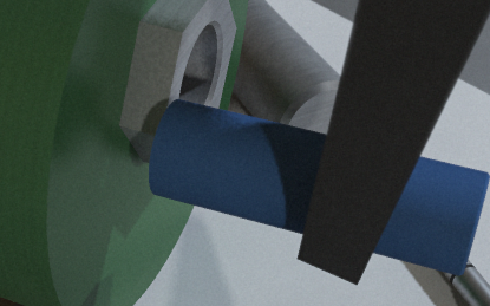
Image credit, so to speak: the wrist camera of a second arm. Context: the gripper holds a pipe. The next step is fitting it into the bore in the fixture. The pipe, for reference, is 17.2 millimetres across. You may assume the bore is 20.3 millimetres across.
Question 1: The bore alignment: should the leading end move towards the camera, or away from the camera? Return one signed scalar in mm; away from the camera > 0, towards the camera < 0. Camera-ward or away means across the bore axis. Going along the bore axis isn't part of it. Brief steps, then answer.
Leading end at (167, 147), bore at (201, 79)
Gap along the axis ≈ 1.8 mm
Pushed straight in, it lands at (158, 144)
Its miss has a component of 23.8 px towards the camera
Scale that way ≈ 1.68 px/mm
Offset = 23.8 / 1.68 = 14.2 mm
Final answer: 14.2
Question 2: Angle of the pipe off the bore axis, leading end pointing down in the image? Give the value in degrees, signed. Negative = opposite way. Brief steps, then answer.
Leading end at (167, 147)
50 mm back along its center line: (454, 219)
If it were straight, that would be at (451, 230)
The difference has a component of 11.3 px up in the image
At about 6.22 px/mm, that's 11.3 / 6.22 = 1.8 mm
Its rear end leans asin(1.8 / 50) = 2° that way, so its leading end points down in the image
Final answer: 2
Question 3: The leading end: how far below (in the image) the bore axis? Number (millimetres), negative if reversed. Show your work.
Leading end at (167, 147), bore at (201, 79)
Gap along the axis ≈ 1.8 mm
Pushed straight in, it lands at (158, 144)
Its miss has a component of 74.6 px down in the image
Scale that way ≈ 5.55 px/mm
Offset = 74.6 / 5.55 = 13.4 mm
Final answer: 13.4
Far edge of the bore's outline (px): (215, 85)
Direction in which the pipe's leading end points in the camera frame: [-0.93, -0.25, 0.25]
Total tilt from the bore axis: 2°
